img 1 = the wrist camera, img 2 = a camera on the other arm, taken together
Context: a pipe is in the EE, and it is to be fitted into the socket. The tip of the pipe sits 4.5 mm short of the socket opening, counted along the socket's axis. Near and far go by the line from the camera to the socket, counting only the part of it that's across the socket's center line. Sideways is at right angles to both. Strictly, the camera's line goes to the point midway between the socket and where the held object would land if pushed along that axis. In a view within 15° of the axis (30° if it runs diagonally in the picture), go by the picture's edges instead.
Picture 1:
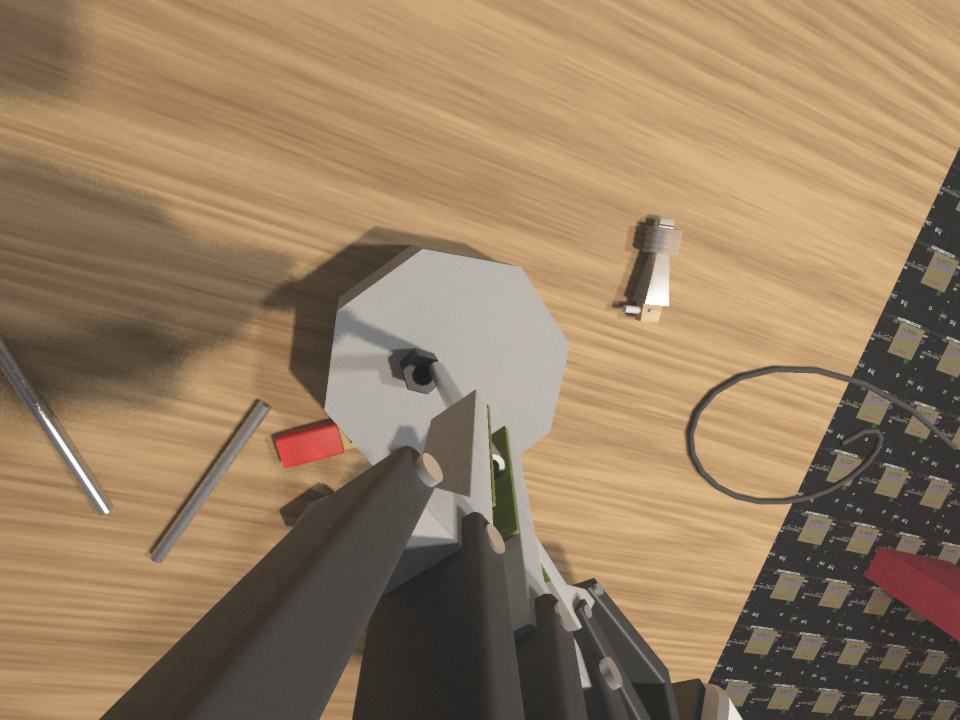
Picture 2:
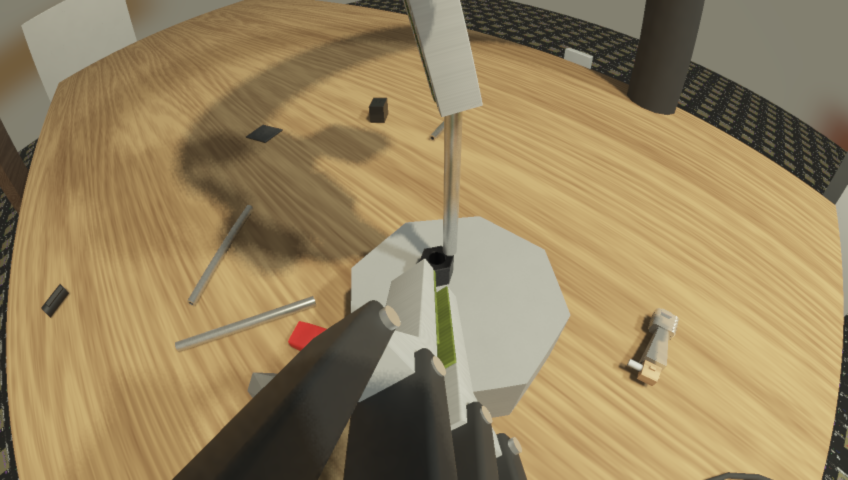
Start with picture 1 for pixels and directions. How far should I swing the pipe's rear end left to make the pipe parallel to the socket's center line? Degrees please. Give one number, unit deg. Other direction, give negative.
0

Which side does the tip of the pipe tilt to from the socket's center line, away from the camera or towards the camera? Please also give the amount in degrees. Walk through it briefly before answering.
If it were straight, the pipe would be seen about 18° from end-on
It's seen about 15° from end-on
Its rear end leans 18 - 15 = 3° towards the camera, so its tip points away from the camera
=> 3° away

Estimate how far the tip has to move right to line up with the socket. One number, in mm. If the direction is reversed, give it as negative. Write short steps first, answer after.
Tip at (437, 369), socket at (423, 375)
Gap along the axis ≈ 4.5 mm
Pushed straight in, it lands at (435, 366)
Its miss has a component of 14.9 px right
Scale that way ≈ 2.46 px/mm
Offset = 14.9 / 2.46 = 6.1 mm
=> -6.1
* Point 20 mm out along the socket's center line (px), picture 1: (429, 389)
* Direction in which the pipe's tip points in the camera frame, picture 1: [-0.19, -0.21, 0.96]
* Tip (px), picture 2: (449, 250)
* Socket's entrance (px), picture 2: (436, 257)
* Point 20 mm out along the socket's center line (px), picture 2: (437, 227)
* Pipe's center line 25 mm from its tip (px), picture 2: (451, 209)
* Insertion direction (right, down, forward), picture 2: [0.02, 0.69, 0.72]
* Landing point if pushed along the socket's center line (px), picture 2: (449, 256)

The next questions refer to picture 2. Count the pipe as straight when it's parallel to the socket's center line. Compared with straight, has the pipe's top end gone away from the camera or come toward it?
Away

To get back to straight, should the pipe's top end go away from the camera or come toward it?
Toward

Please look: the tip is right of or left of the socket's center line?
Right

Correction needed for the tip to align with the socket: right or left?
Left
